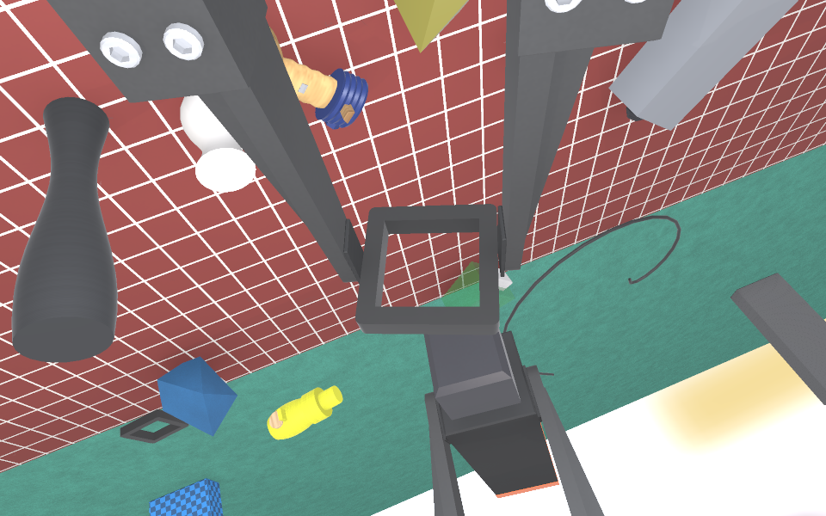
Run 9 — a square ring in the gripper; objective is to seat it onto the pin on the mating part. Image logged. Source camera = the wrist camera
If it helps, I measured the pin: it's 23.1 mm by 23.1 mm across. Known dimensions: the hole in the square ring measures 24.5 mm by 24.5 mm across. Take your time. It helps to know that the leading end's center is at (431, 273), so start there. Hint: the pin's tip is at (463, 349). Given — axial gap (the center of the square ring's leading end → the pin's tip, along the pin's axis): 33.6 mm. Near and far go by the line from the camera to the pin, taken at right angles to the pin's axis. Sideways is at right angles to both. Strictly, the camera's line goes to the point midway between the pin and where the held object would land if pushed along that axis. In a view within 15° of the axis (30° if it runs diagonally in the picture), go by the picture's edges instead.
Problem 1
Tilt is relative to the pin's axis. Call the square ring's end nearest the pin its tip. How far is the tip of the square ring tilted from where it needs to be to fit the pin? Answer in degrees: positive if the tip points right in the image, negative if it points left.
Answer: -7°

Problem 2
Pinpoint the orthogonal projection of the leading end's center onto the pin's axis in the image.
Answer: (434, 293)

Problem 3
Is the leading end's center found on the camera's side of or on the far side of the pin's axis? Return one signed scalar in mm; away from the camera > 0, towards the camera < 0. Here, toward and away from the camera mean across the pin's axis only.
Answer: 6

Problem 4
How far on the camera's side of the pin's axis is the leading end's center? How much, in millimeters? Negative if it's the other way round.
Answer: -6

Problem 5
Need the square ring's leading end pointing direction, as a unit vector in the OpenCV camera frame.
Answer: [0.13, 0.50, 0.85]

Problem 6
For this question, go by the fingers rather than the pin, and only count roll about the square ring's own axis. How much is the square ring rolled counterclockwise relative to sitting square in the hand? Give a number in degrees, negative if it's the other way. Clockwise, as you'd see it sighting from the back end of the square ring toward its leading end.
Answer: -4

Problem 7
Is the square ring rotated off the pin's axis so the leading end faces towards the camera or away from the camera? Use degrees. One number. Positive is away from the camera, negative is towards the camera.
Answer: 9

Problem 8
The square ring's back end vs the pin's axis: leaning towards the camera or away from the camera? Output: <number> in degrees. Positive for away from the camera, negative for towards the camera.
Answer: -9

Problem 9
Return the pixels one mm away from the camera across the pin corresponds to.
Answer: 3.0

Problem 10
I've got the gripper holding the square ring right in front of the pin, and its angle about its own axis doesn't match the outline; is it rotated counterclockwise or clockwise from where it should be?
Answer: It's rotated 13° clockwise from where it should be.

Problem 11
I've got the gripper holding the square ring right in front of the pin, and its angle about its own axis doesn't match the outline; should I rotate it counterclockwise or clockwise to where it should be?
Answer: Rotate it 13° counterclockwise.

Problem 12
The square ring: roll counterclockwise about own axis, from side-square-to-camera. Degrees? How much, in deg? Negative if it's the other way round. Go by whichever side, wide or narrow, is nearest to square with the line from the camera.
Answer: -13

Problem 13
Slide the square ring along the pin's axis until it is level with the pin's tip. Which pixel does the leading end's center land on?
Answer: (460, 331)

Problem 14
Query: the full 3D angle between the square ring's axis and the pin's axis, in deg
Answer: 11

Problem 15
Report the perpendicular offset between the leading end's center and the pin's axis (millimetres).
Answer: 6
